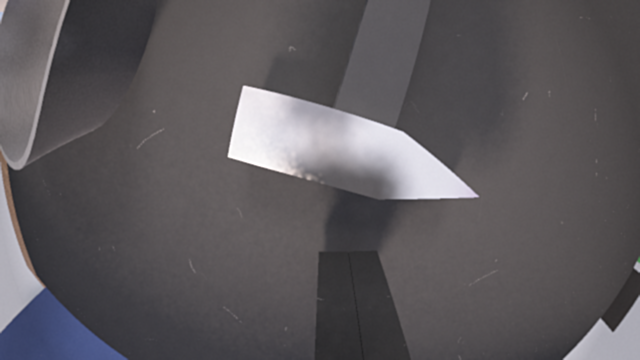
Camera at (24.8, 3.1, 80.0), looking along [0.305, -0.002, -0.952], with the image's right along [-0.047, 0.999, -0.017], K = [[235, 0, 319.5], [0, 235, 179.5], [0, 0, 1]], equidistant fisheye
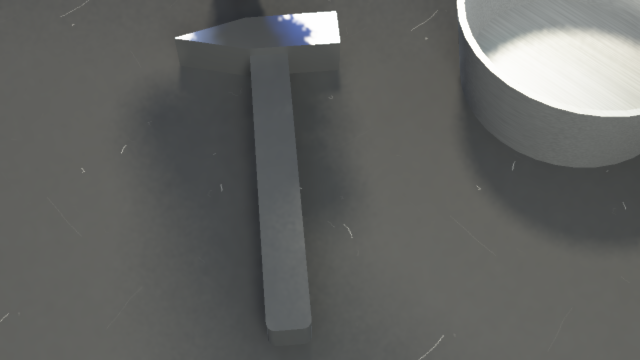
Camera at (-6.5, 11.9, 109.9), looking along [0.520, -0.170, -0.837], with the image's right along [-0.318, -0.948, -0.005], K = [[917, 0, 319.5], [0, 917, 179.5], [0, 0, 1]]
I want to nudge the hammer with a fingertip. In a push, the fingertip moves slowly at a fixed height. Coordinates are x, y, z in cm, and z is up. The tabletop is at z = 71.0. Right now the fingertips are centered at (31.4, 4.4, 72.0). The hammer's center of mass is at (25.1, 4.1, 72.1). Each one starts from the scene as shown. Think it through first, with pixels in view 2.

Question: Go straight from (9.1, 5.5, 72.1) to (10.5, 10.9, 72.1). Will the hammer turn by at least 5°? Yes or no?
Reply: Center of mass: (274, 59)
Path: (348, 327) to (222, 337)
Looking along the push, its line passes 15.9 cm left of the center of mass.
Pushing on the left turns it clockwise.
Answer: Yes

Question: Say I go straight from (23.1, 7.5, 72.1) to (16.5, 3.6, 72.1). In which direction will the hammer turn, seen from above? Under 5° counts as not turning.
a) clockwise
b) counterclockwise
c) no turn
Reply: Center of mass: (274, 59)
Path: (223, 102) to (334, 183)
Looking along the push, its line passes 3.9 cm right of the center of mass.
Pushing on the right turns it counterclockwise.
Answer: b

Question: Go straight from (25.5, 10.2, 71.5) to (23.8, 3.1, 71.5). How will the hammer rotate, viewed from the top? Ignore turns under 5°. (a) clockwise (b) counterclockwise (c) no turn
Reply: Center of mass: (274, 59)
Path: (163, 90) to (298, 81)
Looking along the push, its line passes 1.1 cm right of the center of mass.
Pushing on the right turns it counterclockwise.
Answer: b

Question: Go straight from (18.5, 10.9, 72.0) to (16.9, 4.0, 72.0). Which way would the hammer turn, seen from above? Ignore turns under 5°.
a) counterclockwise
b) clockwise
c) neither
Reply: Center of mass: (274, 59)
Path: (179, 192) to (324, 181)
Looking along the push, its line passes 8.0 cm right of the center of mass.
Pushing on the right turns it counterclockwise.
Answer: a
